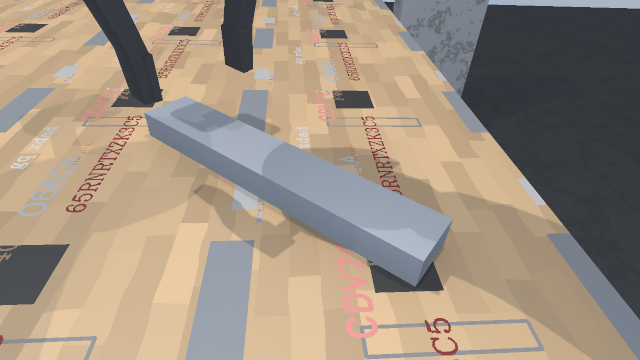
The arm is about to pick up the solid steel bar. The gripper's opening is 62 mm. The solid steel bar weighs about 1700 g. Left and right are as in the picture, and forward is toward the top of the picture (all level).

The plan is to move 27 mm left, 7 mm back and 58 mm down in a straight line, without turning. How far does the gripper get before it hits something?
About 51 mm
